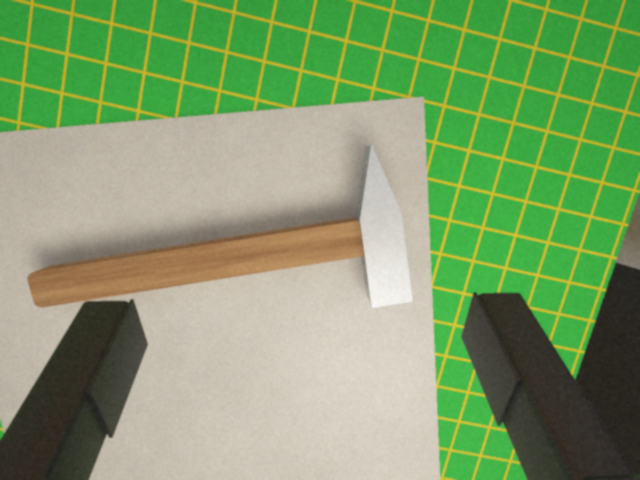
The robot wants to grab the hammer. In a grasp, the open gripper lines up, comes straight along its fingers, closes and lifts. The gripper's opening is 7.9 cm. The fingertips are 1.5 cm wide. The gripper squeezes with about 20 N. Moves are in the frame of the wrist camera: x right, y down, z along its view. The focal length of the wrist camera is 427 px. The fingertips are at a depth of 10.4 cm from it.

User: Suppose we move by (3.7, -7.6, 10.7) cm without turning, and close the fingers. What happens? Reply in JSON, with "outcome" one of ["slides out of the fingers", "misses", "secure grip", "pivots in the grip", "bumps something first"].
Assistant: {"outcome": "misses"}

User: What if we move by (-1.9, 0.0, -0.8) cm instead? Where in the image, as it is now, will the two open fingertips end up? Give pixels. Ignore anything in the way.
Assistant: (39, 329) and (394, 321)

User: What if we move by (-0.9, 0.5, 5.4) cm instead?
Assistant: (176, 307) and (391, 302)

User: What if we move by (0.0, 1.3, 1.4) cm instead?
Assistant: (162, 358) and (449, 351)
